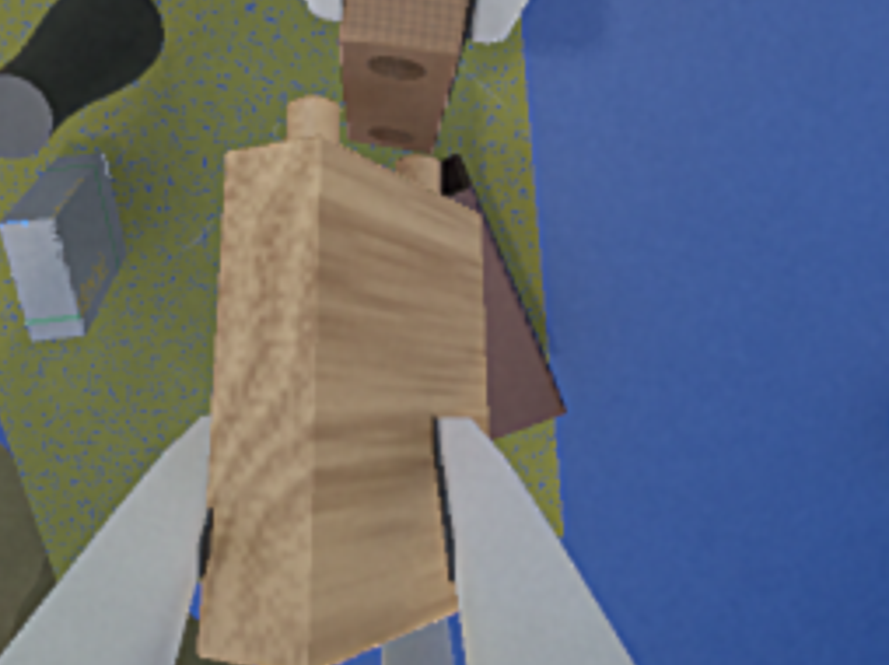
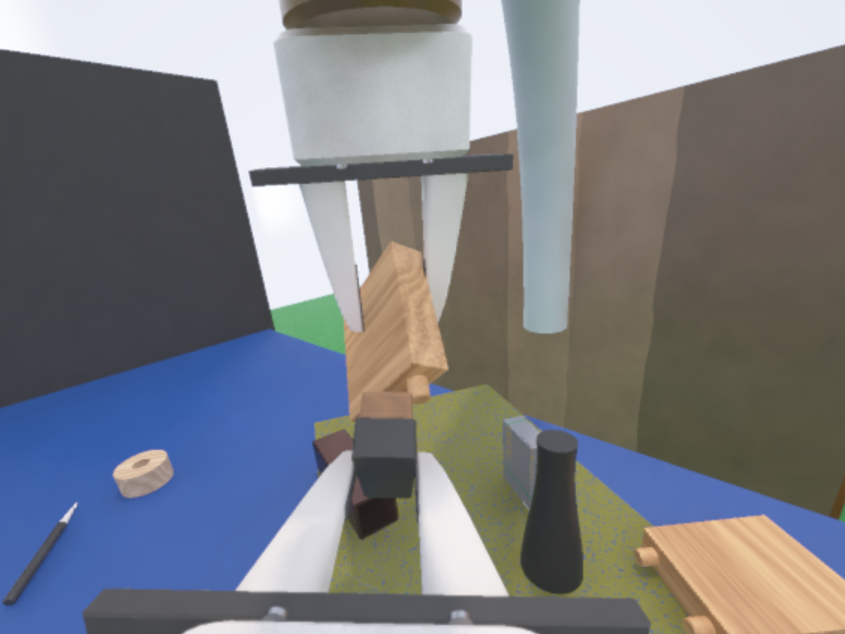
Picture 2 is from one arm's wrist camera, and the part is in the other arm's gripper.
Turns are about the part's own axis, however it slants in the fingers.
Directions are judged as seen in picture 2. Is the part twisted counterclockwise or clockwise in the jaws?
Clockwise
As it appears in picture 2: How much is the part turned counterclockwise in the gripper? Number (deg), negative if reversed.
-30
